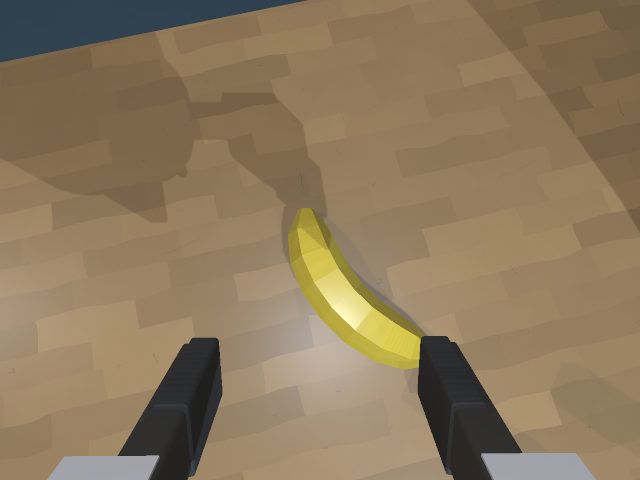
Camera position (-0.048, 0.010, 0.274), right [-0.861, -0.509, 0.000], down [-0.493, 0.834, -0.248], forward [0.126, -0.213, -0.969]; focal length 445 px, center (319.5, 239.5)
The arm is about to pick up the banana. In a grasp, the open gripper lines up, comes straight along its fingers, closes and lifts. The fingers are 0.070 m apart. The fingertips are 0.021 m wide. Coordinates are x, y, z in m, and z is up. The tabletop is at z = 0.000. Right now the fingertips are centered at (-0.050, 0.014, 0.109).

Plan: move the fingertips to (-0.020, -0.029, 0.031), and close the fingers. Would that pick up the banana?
No

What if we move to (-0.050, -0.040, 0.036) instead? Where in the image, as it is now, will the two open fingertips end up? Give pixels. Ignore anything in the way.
(305, 273) and (435, 272)

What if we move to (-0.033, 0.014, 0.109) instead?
(180, 341) and (375, 339)

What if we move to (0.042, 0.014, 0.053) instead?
(93, 267) and (232, 266)

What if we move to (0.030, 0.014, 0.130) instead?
(7, 241) and (218, 240)
